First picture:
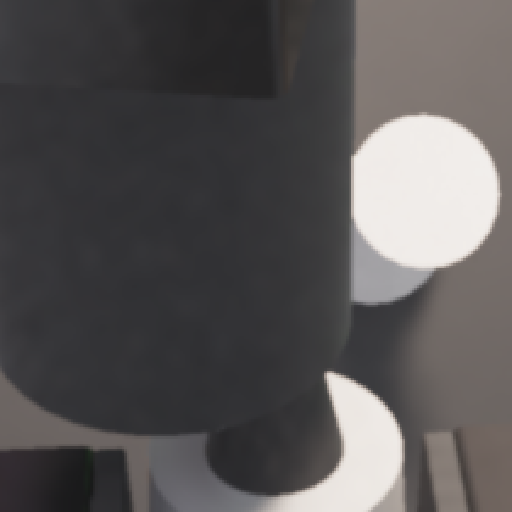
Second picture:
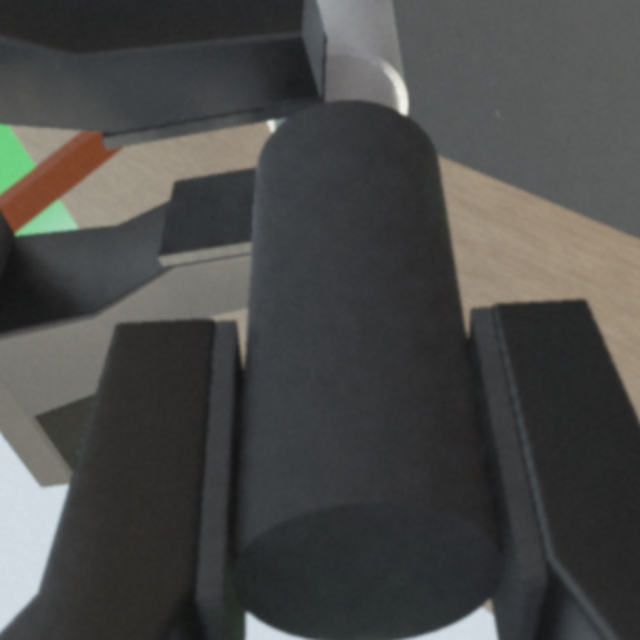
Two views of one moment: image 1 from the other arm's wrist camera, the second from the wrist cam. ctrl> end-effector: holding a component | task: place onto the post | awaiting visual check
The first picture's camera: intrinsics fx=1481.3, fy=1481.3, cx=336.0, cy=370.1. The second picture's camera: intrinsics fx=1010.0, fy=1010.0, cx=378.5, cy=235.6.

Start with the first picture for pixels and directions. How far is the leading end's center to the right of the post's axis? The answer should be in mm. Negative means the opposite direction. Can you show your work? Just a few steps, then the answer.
Leading end at (172, 317), post at (272, 341)
Gap along the axis ≈ 0.6 mm
Pushed straight on, it lands at (173, 326)
Its miss has a component of 97.7 px left
Scale that way ≈ 19.52 px/mm
Offset = 97.7 / 19.52 = 5.0 mm
=> -5.0

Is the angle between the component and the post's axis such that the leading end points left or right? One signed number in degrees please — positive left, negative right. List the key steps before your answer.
Leading end at (172, 317)
10 mm back along its center line: (158, 151)
If it were straight, that would be at (158, 149)
The difference has a component of 0.4 px left
At about 21.39 px/mm, that's 0.4 / 21.39 = 0.0 mm
Its back end leans asin(0.0 / 10) = 0° that way
=> 0

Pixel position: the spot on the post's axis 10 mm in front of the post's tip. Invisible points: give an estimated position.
(267, 175)

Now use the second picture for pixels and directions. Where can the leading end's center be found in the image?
(348, 174)

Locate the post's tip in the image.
(343, 210)

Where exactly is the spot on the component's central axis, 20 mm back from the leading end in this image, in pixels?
(355, 318)

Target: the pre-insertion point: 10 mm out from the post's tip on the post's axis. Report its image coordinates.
(347, 276)

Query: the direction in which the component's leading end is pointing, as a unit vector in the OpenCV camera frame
[-0.05, -0.66, 0.75]

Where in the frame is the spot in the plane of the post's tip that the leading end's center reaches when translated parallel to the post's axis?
(348, 170)
